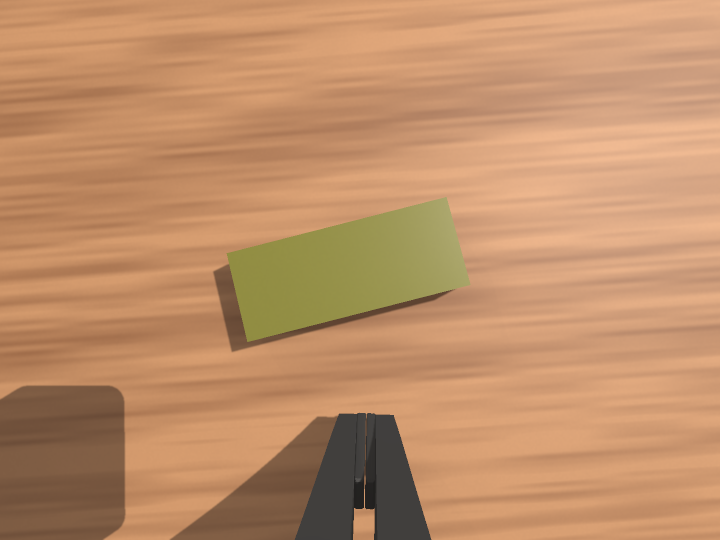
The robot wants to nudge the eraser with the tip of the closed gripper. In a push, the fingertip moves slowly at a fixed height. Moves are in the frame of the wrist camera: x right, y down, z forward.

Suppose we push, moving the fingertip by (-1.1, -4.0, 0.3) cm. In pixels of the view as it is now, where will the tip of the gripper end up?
(322, 260)

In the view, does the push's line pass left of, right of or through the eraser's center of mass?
Left of it

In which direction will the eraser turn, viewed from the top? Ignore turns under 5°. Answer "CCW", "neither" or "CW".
CW
